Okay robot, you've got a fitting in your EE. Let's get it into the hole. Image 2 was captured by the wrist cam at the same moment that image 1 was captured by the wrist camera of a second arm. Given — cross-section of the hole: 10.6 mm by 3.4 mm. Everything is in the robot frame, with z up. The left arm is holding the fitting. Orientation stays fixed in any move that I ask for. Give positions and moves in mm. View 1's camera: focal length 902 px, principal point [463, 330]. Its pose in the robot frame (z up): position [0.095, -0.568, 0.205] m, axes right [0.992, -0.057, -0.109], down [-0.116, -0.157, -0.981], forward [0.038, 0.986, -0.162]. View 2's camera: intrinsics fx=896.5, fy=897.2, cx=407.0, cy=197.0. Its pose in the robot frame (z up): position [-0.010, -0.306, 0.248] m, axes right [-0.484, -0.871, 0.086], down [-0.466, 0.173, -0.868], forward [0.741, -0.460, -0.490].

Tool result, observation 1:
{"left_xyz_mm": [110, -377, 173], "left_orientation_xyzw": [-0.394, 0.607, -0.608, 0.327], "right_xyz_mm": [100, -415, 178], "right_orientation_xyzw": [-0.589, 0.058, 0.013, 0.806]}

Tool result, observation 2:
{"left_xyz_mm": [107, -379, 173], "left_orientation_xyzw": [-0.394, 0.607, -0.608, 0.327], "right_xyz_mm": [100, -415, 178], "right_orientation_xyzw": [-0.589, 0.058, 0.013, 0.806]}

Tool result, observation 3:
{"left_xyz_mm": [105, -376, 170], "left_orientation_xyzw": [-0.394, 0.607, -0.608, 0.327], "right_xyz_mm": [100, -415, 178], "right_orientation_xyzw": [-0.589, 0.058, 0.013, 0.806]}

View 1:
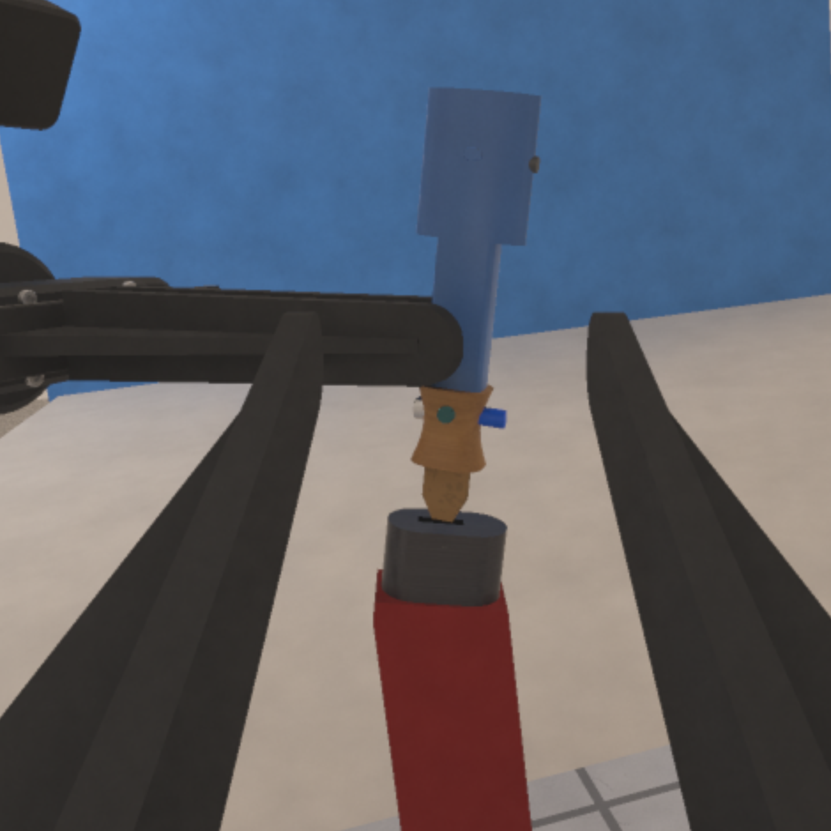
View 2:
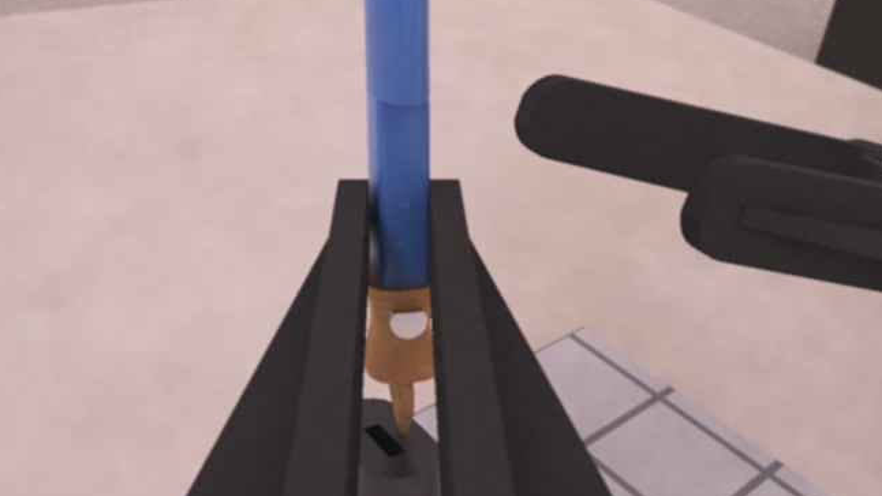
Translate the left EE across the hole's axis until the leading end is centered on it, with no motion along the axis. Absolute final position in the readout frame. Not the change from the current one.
[105, -372, 170]
